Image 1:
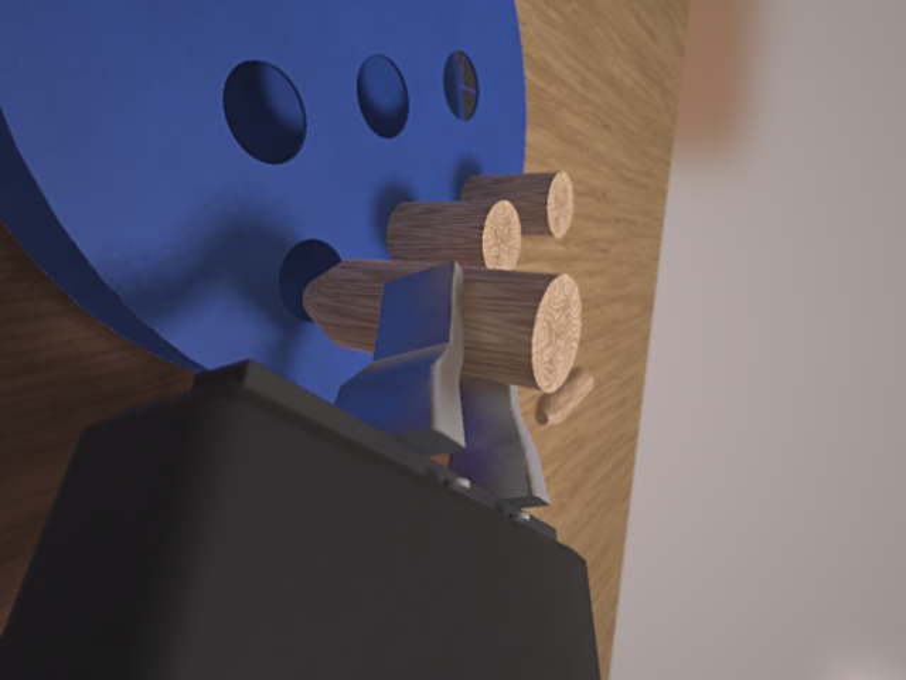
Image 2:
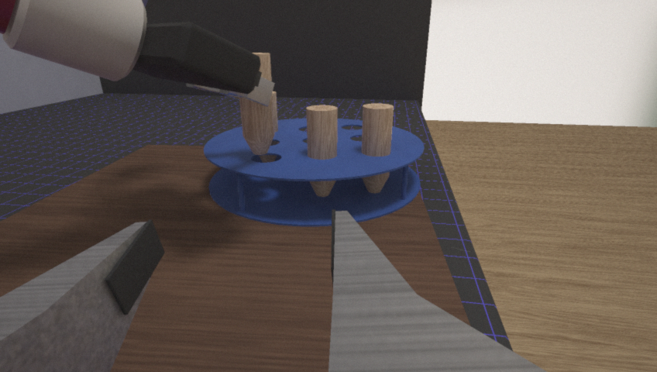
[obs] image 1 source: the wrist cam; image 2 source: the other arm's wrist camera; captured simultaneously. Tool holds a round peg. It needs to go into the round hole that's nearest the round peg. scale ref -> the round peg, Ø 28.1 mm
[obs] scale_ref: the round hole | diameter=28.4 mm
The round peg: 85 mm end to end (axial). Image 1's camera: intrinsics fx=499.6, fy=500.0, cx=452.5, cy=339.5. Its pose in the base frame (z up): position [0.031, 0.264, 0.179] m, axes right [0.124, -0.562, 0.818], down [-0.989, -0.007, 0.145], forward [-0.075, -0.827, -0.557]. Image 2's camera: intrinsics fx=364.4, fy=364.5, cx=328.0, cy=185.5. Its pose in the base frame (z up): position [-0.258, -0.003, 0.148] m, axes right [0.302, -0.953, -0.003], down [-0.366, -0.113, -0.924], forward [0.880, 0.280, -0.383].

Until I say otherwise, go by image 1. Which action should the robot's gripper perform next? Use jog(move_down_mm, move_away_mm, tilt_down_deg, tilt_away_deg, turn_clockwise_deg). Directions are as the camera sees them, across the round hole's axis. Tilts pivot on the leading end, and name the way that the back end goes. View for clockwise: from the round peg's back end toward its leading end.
jog(-5.6, 2.7, 0, 0, 0)
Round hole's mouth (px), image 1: (314, 281)
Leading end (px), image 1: (318, 298)
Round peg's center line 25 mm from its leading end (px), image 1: (373, 306)
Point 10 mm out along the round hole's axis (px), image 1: (334, 283)
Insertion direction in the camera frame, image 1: [-0.82, -0.14, 0.56]
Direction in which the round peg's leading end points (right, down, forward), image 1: [-0.82, -0.14, 0.56]
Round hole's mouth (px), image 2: (266, 157)
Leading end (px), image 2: (260, 152)
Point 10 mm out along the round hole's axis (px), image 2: (265, 147)
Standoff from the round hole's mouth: 6 mm
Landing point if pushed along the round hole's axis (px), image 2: (260, 159)
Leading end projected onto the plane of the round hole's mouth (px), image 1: (306, 296)
